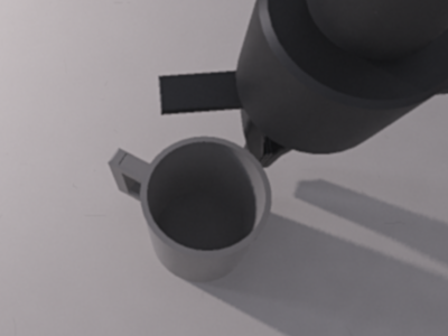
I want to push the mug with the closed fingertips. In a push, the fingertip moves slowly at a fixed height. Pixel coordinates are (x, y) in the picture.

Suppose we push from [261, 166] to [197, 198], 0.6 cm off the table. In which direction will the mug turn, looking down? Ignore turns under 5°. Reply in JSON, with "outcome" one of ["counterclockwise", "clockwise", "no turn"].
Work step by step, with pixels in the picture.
In the picture, it goes mostly left.
The center of mass is at [193, 214]. Projected to the push's height, it's at [192, 226].
The push's line passes above the center of mass.
Pushing left, above the center of mass, turns it counterclockwise.
Answer: {"outcome": "counterclockwise"}
